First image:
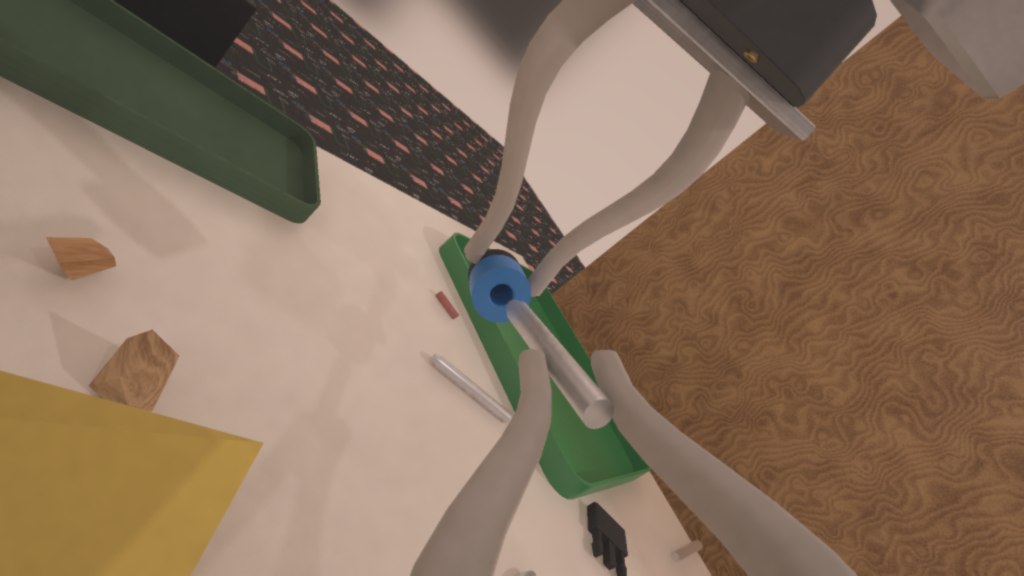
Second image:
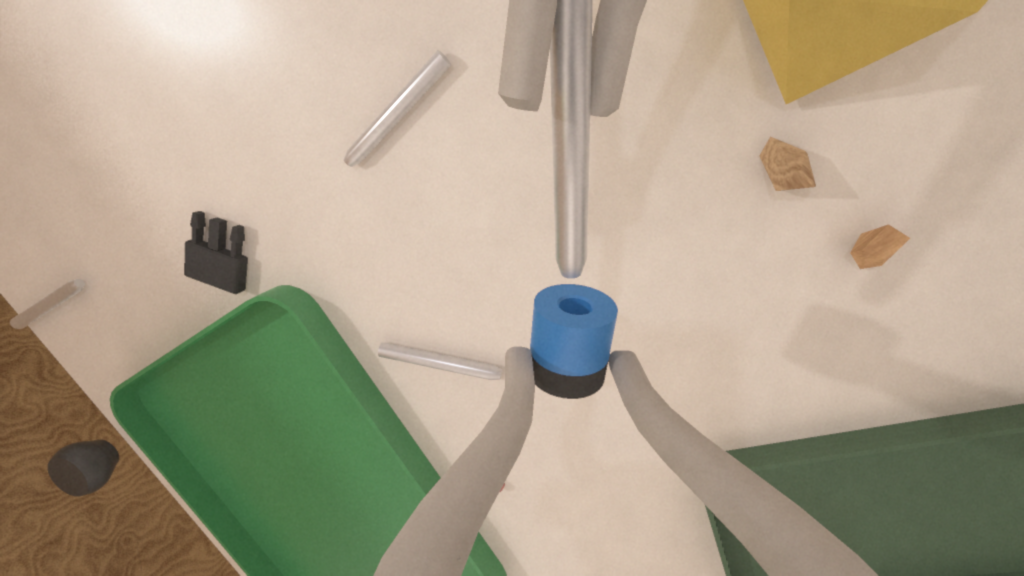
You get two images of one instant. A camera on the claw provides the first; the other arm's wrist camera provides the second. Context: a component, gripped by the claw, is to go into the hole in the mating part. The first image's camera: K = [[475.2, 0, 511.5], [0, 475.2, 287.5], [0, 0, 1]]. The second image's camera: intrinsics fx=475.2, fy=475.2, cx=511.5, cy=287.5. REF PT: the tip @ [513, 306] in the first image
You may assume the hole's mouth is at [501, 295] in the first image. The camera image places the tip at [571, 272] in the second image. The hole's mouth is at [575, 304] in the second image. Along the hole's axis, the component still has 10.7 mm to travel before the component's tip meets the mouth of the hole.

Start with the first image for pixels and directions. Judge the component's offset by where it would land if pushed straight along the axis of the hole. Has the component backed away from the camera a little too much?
Yes
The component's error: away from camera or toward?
Away from the camera.
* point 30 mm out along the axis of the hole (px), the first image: [513, 329]
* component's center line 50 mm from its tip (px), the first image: [568, 376]
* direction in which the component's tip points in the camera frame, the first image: [-0.30, -0.34, 0.89]
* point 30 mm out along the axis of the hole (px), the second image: [590, 200]
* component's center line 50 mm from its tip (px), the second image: [570, 65]
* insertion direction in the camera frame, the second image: [-0.05, 0.86, 0.50]
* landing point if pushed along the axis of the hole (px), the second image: [566, 307]
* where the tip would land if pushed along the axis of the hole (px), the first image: [509, 295]
